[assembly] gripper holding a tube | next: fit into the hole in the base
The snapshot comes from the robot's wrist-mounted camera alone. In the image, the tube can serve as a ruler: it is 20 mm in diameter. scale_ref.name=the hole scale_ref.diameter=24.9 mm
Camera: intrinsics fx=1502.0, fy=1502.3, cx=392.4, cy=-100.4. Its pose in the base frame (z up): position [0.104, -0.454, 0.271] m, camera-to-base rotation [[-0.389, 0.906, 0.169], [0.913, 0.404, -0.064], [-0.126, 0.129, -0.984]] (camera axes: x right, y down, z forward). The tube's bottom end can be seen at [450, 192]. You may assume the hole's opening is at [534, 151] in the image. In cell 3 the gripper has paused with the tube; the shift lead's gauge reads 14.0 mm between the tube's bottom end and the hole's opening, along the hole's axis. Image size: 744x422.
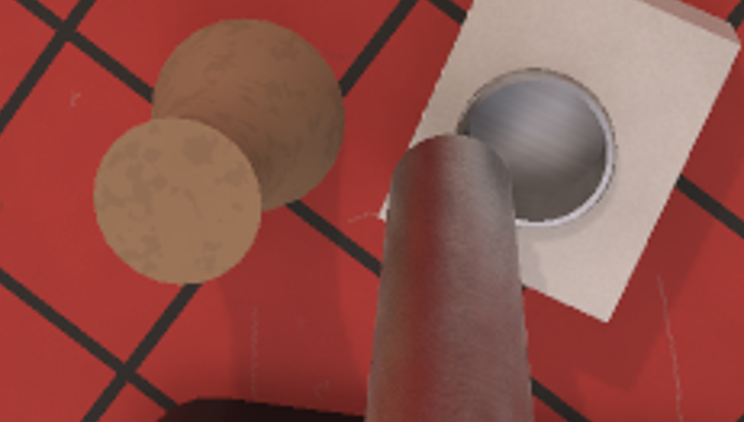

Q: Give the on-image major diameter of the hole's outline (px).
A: 146
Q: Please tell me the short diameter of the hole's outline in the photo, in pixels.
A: 139
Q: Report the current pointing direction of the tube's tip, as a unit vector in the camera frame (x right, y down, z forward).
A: [0.04, -0.21, 0.98]
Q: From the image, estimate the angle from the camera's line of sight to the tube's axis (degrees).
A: 23
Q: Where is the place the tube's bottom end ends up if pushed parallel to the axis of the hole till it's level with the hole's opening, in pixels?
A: [458, 166]
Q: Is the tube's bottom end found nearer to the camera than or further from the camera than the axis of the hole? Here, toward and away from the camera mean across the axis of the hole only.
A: Further
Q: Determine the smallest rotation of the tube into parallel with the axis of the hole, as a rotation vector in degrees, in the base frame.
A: [6, -2, 0]
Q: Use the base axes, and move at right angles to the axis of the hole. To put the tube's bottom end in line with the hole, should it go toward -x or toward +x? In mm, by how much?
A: 7.9 mm -x
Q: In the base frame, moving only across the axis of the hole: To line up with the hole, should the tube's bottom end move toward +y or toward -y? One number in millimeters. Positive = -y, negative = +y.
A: -10.8
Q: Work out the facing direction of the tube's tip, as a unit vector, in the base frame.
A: [-0.04, -0.11, -0.99]
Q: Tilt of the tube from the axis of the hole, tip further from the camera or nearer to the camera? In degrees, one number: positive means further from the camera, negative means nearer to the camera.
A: -4
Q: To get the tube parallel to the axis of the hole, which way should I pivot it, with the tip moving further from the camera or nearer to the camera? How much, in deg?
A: 4° further
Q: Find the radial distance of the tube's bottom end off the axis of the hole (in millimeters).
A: 13.4
